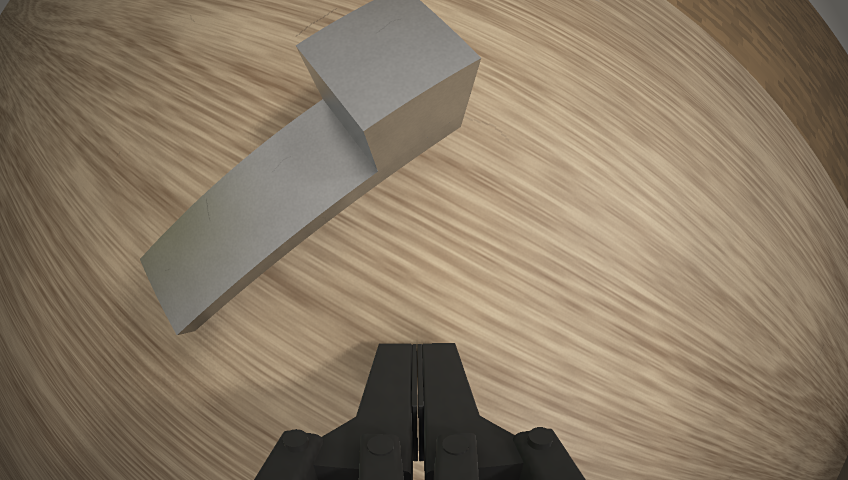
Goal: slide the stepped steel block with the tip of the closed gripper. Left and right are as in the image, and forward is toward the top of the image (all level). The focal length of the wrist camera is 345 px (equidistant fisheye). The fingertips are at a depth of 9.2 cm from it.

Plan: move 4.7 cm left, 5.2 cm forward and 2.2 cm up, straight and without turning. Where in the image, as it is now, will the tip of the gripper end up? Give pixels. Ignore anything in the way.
(228, 172)

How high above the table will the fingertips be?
2.8 cm

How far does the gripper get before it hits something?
All the way

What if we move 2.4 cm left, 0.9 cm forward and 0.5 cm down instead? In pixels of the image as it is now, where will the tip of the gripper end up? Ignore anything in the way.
(336, 334)
